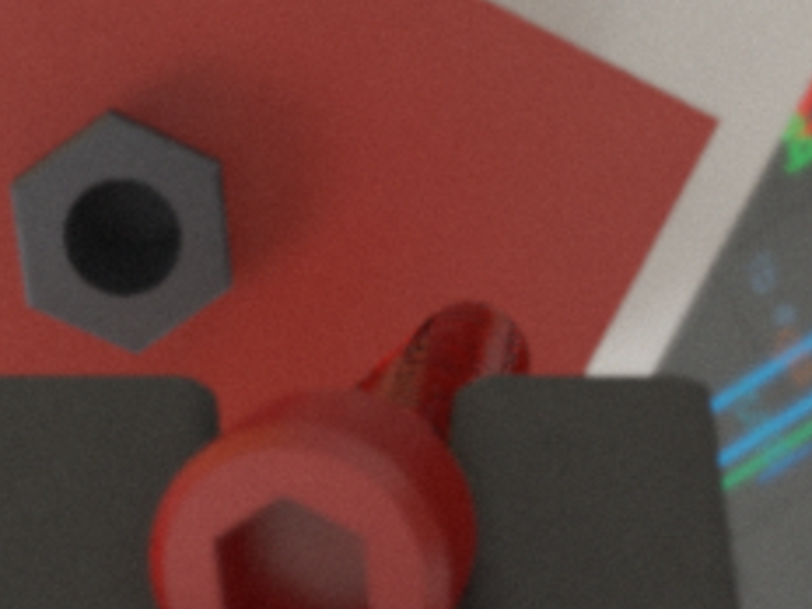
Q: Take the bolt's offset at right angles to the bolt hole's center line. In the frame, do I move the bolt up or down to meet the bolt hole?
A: up

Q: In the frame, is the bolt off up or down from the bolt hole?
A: down

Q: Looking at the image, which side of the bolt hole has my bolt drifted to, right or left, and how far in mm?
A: Right, 18 mm

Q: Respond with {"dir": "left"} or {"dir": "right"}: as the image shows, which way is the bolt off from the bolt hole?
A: {"dir": "right"}

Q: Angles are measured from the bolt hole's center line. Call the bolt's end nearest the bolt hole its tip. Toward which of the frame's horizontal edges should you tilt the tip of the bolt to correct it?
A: Toward the top edge

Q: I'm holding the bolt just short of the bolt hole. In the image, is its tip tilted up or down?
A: Down

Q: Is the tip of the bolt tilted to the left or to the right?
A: The tip is tilted to the right.

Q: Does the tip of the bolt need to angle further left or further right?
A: Further left

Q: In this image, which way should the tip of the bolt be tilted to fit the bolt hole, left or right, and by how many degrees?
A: Left, 18 degrees
